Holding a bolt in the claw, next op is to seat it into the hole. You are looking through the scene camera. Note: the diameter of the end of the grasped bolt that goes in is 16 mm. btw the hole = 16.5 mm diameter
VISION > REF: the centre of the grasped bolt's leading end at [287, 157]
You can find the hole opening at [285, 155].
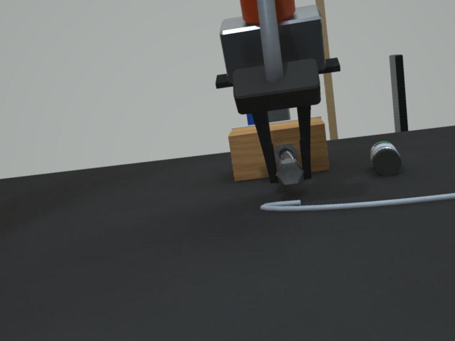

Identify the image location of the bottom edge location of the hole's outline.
[285, 162]
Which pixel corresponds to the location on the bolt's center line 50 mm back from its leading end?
[288, 166]
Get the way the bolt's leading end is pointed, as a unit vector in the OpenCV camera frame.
[0.08, -0.22, 0.97]
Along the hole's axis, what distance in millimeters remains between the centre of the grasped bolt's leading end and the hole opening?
Unclear when looking along the axis: about 0 to 41 mm. A side view would help.
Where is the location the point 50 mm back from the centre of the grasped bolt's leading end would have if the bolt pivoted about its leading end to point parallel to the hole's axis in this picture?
[287, 166]
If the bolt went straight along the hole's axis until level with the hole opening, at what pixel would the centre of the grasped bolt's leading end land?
[286, 156]
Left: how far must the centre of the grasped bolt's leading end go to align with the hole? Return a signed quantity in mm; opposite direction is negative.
1.4
